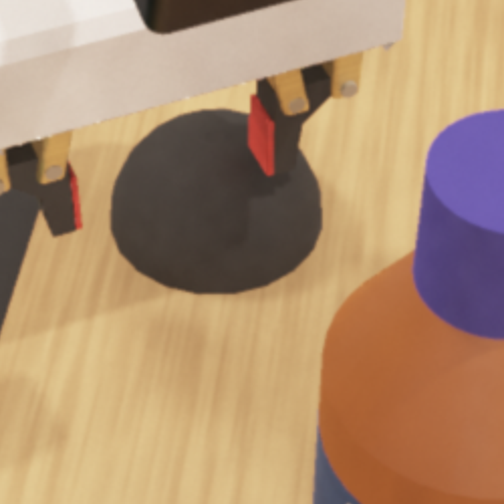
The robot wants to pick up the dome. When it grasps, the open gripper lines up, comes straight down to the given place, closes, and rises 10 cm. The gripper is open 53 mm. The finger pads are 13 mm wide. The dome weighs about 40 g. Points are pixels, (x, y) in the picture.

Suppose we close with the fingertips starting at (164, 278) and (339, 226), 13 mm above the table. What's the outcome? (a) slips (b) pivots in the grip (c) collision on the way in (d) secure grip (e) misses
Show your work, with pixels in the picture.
Way in: clear.
The fingers overlap it by 9 mm from their tips.
They meet a corner or a slope.
That's too steep for friction to hold.
Answer: a
